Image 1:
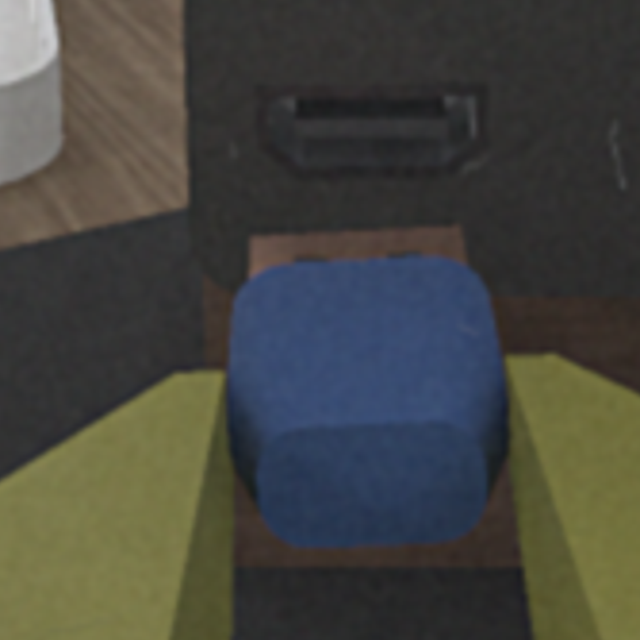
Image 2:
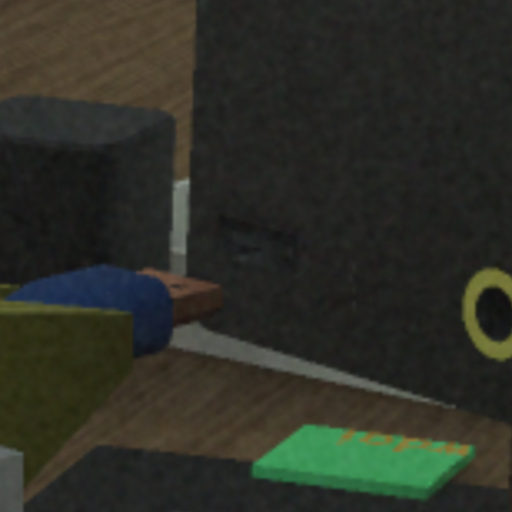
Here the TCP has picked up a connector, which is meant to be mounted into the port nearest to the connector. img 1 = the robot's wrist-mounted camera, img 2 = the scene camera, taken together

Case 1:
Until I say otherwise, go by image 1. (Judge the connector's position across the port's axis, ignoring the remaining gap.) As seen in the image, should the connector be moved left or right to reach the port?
Right

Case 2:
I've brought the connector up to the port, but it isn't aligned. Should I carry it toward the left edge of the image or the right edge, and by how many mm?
The right edge, 2 mm

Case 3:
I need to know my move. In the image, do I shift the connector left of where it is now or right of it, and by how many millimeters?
Right of it, 2 mm

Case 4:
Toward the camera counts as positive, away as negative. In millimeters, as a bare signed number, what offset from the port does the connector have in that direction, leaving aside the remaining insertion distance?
-5

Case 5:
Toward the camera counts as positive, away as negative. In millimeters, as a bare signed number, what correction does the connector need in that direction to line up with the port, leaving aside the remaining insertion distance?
5

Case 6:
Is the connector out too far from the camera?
Yes

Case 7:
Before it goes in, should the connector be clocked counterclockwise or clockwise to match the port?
clockwise
